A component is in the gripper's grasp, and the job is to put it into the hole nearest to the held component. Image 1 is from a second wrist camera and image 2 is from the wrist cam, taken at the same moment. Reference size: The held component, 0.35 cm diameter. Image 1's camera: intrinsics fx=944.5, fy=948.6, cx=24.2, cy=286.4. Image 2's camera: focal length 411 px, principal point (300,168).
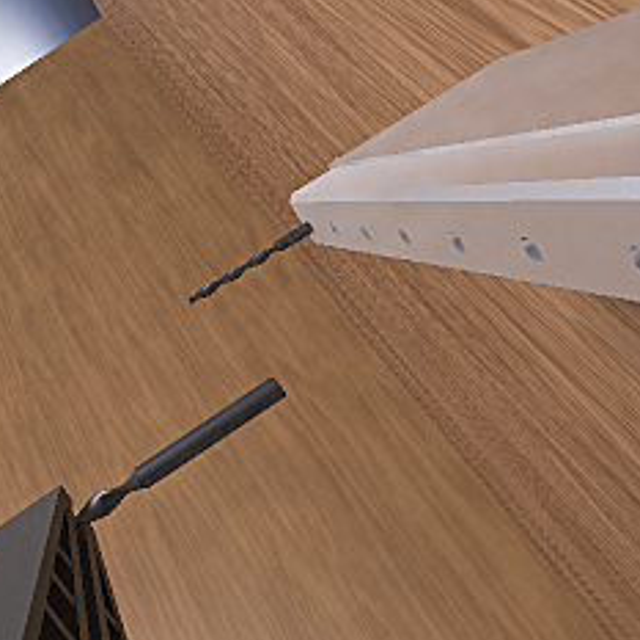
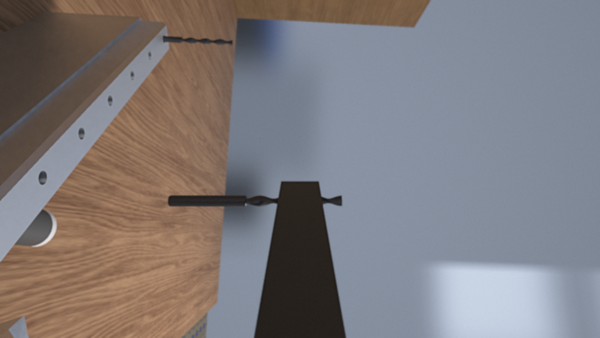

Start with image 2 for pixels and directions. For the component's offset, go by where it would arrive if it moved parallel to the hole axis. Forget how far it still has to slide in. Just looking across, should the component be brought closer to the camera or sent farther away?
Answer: farther away

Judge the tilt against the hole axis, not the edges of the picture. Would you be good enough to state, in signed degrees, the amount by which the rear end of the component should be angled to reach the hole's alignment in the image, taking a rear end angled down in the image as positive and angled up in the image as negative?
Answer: +2°

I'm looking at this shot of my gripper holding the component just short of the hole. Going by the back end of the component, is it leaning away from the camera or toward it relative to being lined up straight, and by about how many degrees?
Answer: Toward the camera, 2°

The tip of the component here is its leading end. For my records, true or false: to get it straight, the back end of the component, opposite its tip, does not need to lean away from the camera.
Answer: False

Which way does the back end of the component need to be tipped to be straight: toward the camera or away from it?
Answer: The back end needs to be tipped away from the camera.

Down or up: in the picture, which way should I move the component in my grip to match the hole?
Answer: up

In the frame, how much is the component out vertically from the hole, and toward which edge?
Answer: 5.6 mm, toward the bottom edge

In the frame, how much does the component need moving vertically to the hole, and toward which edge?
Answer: 5.6 mm, toward the top edge
